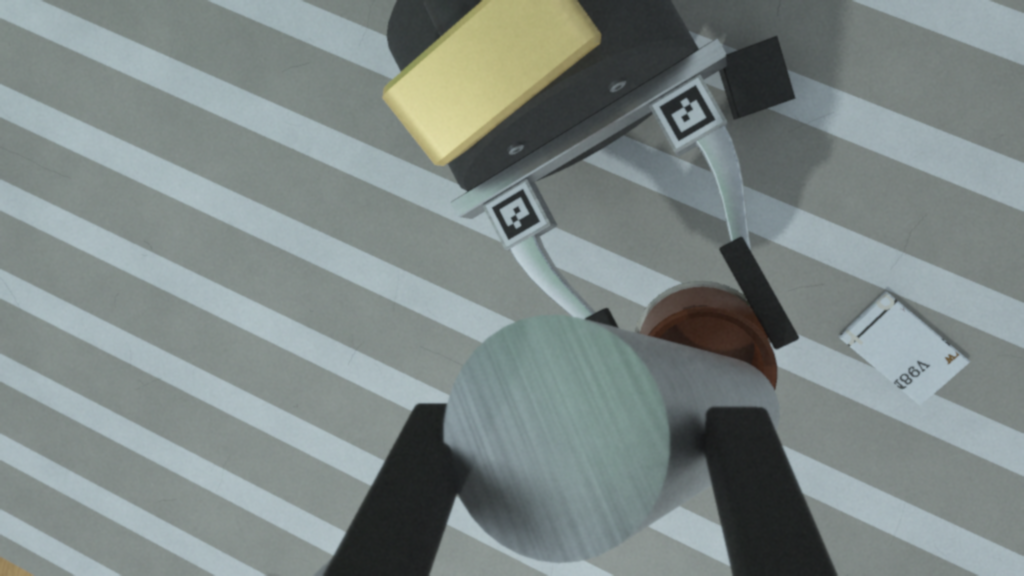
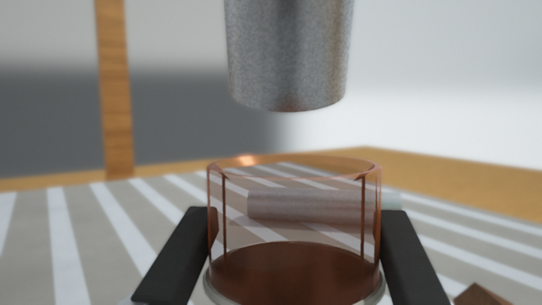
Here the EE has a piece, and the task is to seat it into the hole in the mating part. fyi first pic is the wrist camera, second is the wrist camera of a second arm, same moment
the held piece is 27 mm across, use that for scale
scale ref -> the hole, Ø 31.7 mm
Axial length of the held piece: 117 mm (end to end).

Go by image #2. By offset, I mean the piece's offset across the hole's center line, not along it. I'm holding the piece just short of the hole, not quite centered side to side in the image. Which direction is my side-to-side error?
Leftward.
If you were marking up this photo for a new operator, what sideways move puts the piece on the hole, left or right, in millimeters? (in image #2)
Right, 1.2 mm
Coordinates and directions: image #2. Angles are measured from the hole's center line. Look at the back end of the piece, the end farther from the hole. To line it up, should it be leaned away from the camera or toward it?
Away
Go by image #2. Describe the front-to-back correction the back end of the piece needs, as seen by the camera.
Leaning away from the camera
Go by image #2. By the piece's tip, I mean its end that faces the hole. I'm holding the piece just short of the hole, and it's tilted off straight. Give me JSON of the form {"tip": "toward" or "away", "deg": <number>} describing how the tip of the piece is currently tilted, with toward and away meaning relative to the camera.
{"tip": "away", "deg": 24.5}
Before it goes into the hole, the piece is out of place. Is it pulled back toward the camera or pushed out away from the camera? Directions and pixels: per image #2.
Pushed out
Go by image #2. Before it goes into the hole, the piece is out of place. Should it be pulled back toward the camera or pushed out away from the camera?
Pulled back
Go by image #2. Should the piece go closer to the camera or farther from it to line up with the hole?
Closer
